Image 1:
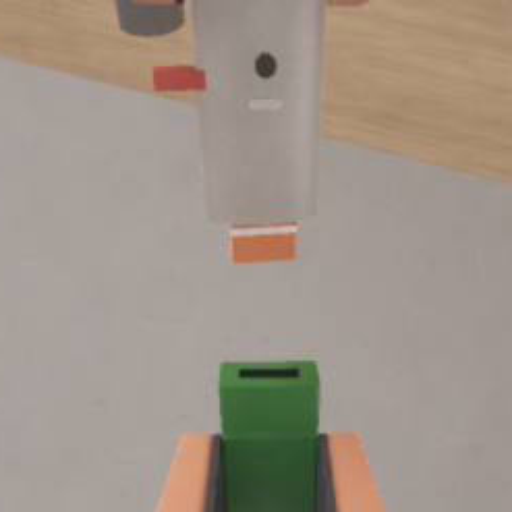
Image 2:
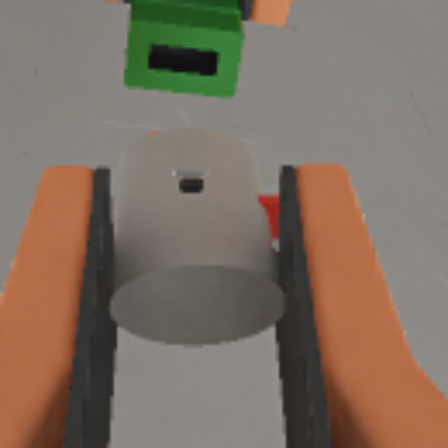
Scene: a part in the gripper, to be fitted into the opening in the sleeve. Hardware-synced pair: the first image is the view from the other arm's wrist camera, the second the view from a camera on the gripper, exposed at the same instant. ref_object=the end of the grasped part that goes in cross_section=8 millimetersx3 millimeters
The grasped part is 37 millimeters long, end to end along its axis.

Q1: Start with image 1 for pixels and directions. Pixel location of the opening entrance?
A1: [269, 373]
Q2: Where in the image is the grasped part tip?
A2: [262, 257]
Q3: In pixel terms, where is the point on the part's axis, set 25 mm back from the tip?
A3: [259, 21]
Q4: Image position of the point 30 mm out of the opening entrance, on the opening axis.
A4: [266, 122]
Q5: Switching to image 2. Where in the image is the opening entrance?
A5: [183, 60]
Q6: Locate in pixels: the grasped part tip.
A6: [186, 143]
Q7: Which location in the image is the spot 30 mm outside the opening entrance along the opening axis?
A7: [186, 182]
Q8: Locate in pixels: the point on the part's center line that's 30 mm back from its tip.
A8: [195, 266]
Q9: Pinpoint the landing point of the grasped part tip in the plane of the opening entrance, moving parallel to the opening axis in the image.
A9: [184, 89]
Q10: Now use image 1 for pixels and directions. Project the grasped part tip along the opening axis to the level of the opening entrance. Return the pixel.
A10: [263, 363]
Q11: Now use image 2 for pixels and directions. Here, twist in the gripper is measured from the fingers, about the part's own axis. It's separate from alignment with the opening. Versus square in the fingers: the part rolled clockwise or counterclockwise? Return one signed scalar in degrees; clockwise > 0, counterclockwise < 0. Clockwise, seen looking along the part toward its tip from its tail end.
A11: -0.2
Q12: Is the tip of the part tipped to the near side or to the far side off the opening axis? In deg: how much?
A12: far side, 6.1°
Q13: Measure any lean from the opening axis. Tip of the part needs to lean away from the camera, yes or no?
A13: No
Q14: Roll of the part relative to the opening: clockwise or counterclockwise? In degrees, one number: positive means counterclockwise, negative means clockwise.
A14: 7.9
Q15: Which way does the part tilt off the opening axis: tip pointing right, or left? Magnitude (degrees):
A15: left, 1.0°
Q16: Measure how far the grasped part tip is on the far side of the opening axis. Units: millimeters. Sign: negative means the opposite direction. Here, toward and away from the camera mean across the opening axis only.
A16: 4
